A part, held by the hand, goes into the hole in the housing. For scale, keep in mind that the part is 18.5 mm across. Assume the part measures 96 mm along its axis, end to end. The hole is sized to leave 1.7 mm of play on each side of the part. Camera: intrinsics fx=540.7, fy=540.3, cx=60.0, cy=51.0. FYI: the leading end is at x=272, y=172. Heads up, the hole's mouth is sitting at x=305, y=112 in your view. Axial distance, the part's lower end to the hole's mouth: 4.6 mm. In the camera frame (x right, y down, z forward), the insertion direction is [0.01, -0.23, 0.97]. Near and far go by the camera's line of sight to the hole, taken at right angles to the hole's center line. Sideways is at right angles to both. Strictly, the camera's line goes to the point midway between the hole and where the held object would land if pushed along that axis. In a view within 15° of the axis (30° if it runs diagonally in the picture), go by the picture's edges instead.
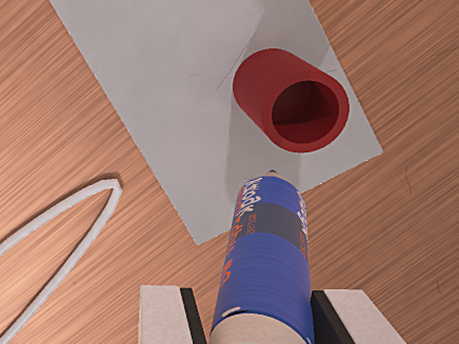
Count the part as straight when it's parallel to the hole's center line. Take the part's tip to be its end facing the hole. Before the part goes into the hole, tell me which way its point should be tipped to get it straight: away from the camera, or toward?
Toward

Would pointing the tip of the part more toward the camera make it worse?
No

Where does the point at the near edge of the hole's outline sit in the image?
x=283, y=90

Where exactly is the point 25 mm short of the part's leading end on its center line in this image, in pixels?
x=270, y=206

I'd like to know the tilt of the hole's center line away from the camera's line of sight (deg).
30

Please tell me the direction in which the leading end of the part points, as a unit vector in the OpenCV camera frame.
[0.38, -0.19, 0.91]

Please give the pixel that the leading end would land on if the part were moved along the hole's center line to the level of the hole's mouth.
x=267, y=166
